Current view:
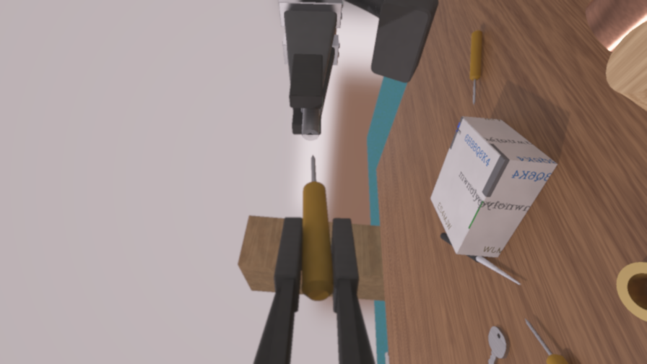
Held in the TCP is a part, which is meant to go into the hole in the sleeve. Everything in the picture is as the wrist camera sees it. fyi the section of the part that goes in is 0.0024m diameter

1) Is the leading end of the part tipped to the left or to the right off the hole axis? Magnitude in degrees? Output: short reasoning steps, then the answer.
Leading end at (312, 154)
50 mm back along its center line: (315, 222)
If it were straight, that would be at (309, 244)
The difference has a component of 4.6 px to the right
At about 2.44 px/mm, that's 4.6 / 2.44 = 1.9 mm
Its rear end leans asin(1.9 / 50) = 2° that way, so its leading end points to the left
So: 2° left

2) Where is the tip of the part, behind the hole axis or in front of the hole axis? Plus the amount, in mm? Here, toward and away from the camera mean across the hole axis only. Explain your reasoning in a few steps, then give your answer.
Leading end at (312, 154), hole at (310, 135)
Gap along the axis ≈ 16.1 mm
Pushed straight in, it lands at (313, 132)
Its miss has a component of 2.9 px toward the viewer
Scale that way ≈ 1.24 px/mm
Offset = 2.9 / 1.24 = 2.3 mm
So: 2.3 mm in front

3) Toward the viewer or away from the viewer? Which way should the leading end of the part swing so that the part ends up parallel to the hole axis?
Toward

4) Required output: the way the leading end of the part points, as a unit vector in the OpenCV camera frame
[-0.04, -0.61, 0.79]

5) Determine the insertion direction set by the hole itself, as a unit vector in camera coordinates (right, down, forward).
[0.01, -0.84, 0.55]
